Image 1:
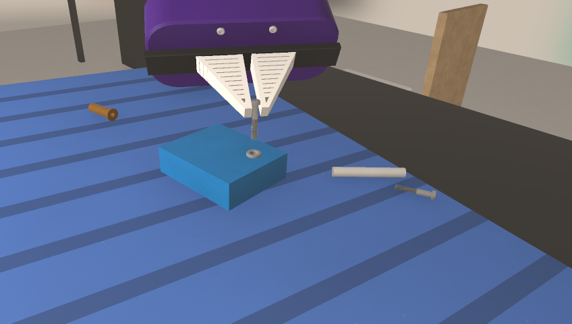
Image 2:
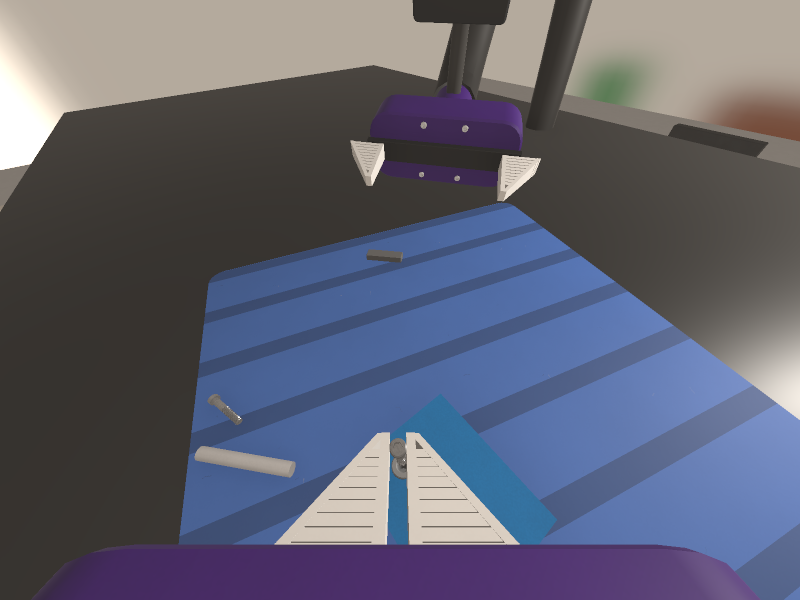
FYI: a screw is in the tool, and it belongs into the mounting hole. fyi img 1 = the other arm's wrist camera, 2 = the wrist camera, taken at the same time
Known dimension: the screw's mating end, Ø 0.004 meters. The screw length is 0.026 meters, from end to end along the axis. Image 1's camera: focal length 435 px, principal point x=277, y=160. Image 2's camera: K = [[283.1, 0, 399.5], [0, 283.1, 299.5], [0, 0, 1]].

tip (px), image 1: x=254, y=138
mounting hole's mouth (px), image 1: x=253, y=152
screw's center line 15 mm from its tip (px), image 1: x=254, y=116
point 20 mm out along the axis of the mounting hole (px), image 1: x=254, y=124
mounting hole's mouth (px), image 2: x=402, y=465
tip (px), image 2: x=401, y=461
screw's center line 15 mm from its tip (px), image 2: x=399, y=453
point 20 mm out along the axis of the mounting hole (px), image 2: x=400, y=452
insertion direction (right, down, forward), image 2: [0.04, 0.68, 0.73]
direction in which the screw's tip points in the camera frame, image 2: [0.06, 0.63, 0.78]
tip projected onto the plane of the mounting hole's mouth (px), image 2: x=402, y=466
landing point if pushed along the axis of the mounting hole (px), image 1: x=253, y=152

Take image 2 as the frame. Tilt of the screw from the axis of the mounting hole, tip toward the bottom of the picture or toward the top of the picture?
up

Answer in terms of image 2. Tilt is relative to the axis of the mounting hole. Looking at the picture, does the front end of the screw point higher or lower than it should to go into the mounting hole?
higher

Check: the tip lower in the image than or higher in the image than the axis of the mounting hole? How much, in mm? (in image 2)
0.6 mm lower
